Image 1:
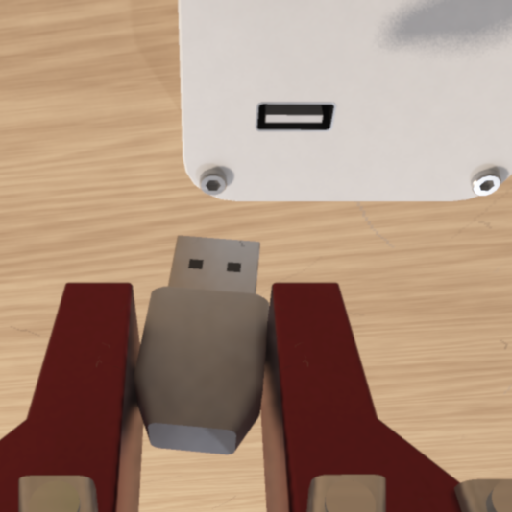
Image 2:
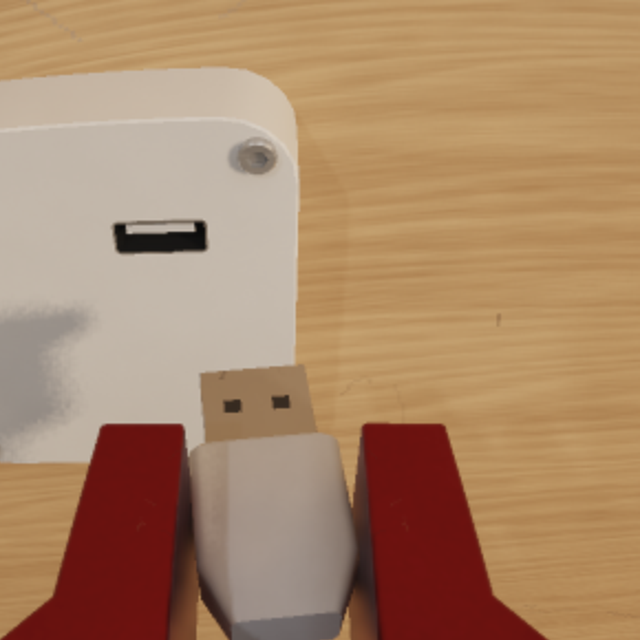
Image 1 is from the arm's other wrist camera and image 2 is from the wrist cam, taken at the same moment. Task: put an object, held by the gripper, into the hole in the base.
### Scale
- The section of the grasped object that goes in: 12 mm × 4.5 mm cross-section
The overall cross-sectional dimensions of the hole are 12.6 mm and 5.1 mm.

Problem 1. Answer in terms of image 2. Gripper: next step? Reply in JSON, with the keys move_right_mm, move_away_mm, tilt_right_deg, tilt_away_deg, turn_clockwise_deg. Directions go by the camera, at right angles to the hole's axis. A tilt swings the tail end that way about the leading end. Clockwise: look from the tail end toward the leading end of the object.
{"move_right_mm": -13.1, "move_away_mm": 2.7, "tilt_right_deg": -7, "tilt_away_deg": -1, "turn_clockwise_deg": 0}
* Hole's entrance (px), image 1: [295, 117]
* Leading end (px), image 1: [218, 248]
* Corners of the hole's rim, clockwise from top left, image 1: [258, 103], [334, 103], [330, 130], [256, 129]
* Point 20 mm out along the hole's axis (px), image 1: [305, 197]
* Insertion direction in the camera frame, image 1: [-0.01, -0.82, 0.57]
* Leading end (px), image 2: [252, 380]
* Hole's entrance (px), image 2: [160, 237]
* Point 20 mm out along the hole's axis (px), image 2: [145, 332]
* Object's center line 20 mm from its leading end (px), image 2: [271, 524]
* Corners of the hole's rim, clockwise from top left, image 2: [113, 223], [204, 221], [206, 250], [118, 252]
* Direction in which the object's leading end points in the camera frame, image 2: [-0.12, -0.83, 0.54]
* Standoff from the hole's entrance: 29.7 mm
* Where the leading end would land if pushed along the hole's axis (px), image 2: [255, 229]
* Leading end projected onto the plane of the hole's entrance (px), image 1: [216, 122]
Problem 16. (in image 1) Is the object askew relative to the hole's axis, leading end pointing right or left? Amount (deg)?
6 degrees right
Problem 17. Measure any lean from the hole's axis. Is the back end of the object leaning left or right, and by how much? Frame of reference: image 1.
Left, 6°
